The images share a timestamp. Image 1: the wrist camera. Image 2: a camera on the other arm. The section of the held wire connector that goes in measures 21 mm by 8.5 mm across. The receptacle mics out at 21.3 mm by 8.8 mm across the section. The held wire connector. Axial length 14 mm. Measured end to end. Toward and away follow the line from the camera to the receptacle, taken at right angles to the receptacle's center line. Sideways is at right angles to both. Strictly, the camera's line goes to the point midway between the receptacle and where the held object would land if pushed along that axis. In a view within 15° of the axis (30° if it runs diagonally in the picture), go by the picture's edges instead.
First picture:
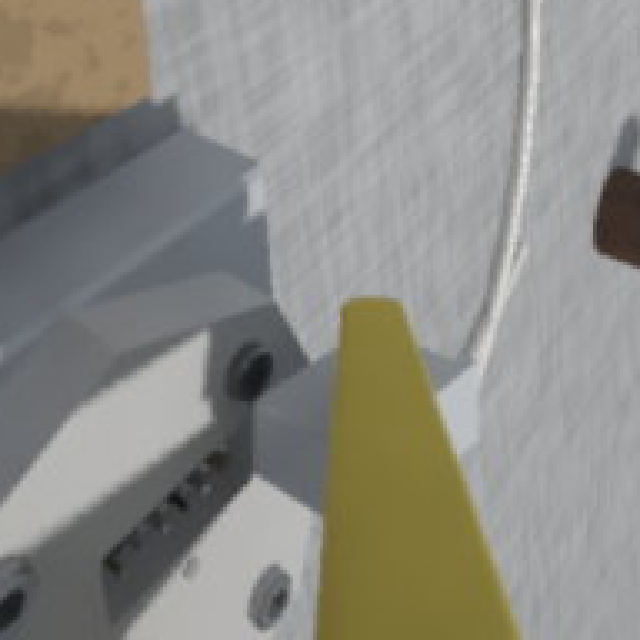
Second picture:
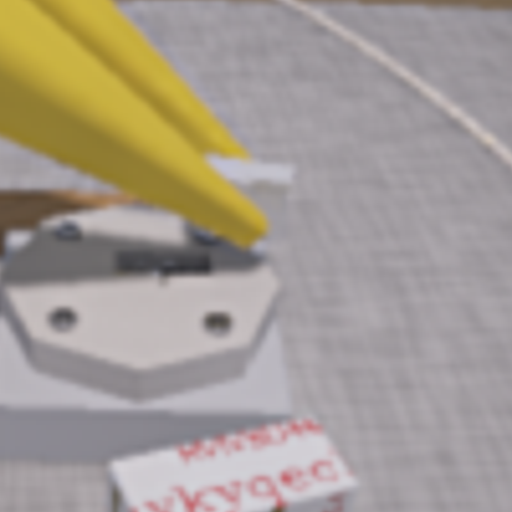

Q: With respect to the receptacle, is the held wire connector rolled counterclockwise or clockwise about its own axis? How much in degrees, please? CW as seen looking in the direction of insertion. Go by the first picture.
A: Clockwise, 12.3°

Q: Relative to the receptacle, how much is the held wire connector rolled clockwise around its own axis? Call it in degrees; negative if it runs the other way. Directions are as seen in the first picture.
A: 12.3

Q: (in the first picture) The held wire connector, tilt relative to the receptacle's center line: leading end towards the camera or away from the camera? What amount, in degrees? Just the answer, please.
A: Away, 5.2°

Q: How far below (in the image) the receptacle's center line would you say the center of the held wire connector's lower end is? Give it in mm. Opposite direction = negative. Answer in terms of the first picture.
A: -17.2

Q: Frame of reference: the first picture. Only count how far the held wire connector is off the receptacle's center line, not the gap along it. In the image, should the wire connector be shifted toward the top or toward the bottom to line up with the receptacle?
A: Toward the bottom

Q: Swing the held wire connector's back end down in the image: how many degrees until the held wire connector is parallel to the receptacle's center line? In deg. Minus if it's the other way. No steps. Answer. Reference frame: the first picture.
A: 3.3

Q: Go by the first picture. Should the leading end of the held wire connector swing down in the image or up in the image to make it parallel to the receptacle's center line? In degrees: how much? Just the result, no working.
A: Up, 3.3°

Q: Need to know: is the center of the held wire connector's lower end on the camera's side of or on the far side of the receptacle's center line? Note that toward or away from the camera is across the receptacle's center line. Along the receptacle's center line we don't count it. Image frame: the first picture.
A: Far side

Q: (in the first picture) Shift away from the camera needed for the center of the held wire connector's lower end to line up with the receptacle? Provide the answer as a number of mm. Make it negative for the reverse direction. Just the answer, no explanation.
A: -3.2

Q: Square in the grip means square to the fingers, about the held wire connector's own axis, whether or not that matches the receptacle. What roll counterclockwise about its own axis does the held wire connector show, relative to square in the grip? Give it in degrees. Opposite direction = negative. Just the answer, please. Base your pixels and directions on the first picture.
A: -12.3
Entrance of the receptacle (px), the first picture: [184, 515]
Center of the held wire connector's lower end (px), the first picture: [317, 394]
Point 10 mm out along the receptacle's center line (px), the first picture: [251, 573]
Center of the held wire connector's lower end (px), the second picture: [236, 228]
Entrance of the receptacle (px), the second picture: [163, 263]
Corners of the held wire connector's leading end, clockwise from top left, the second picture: [192, 213], [285, 225], [282, 243], [186, 230]
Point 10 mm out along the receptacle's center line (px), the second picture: [165, 225]
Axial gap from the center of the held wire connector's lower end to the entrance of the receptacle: 5.7 mm
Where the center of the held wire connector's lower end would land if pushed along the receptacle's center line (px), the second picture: [234, 249]
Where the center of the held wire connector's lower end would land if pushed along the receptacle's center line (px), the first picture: [280, 370]

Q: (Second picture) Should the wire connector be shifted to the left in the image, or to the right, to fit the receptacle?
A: It should be shifted to the left.

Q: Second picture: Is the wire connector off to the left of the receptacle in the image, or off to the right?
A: It's off to the right.
